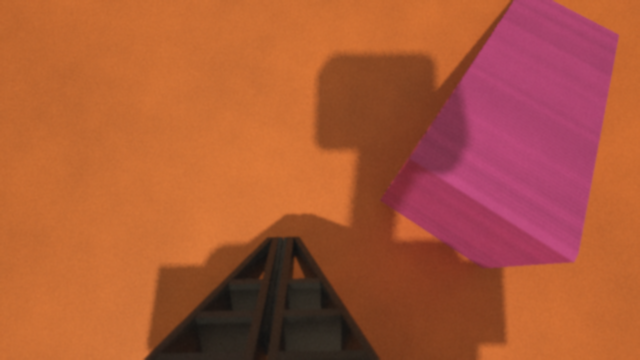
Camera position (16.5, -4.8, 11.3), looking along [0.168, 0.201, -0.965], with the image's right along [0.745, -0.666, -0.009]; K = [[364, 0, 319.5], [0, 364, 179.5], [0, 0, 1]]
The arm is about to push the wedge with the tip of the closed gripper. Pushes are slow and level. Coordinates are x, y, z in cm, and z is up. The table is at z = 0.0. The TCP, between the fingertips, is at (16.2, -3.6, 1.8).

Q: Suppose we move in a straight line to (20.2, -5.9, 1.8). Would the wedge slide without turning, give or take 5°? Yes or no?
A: No
